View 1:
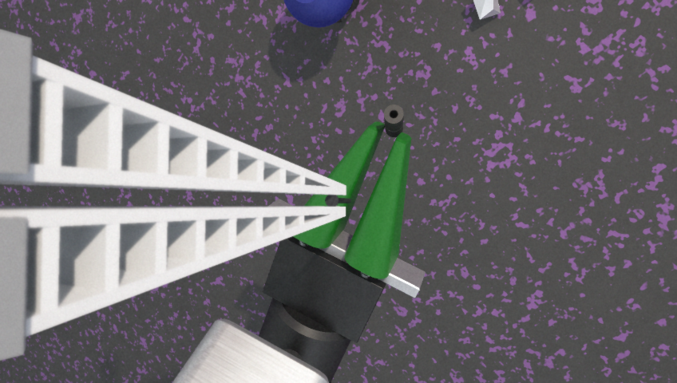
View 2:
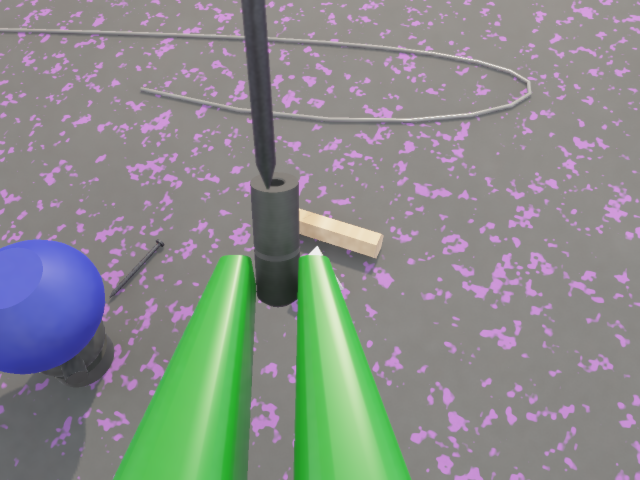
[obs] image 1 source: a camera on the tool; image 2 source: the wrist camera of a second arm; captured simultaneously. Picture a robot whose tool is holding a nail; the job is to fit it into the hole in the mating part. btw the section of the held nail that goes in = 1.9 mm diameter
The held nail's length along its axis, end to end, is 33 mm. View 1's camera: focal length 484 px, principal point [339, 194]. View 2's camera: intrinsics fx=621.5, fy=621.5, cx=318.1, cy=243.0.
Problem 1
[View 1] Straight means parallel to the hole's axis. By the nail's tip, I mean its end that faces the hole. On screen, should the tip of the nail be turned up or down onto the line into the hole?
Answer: down
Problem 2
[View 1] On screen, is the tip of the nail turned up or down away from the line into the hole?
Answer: up
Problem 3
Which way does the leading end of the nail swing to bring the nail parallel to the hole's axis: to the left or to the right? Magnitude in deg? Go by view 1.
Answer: left, 4°
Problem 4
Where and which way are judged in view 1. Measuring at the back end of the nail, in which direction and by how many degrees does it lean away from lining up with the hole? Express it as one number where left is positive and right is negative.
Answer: +4°
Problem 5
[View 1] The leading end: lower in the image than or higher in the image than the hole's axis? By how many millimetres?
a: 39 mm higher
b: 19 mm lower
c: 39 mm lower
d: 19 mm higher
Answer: c
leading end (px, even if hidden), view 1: [350, 200]
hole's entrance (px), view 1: [393, 114]
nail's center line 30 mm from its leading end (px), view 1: [333, 200]
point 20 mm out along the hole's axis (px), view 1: [393, 98]
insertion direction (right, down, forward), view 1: [0.12, 0.14, 0.98]
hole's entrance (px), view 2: [274, 181]
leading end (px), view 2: [268, 188]
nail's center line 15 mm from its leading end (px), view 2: [255, 34]
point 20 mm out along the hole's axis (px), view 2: [269, 62]
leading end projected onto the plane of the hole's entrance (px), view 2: [274, 338]
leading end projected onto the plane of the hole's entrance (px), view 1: [354, 206]
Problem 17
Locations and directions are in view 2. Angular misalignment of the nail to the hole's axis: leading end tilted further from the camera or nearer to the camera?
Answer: further
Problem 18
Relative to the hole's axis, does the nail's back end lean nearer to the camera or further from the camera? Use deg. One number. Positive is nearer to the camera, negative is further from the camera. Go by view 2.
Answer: 8
